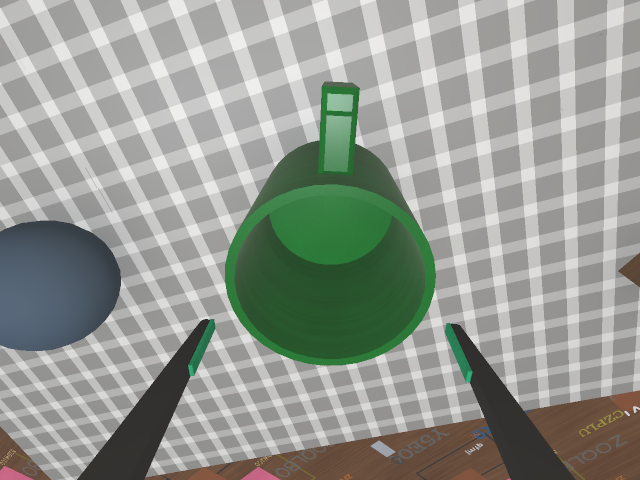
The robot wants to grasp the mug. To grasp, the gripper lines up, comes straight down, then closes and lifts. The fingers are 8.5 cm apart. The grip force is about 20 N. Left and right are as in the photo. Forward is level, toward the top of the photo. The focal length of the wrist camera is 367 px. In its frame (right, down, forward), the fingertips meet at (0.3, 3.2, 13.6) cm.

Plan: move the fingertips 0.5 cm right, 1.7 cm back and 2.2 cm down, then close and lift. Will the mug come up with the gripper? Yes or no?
No

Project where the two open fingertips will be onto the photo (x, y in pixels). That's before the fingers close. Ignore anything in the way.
(246, 323) and (438, 326)

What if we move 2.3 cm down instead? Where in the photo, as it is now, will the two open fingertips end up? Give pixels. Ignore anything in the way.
(230, 289) and (429, 292)

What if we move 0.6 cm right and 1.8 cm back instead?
(235, 360) and (454, 365)
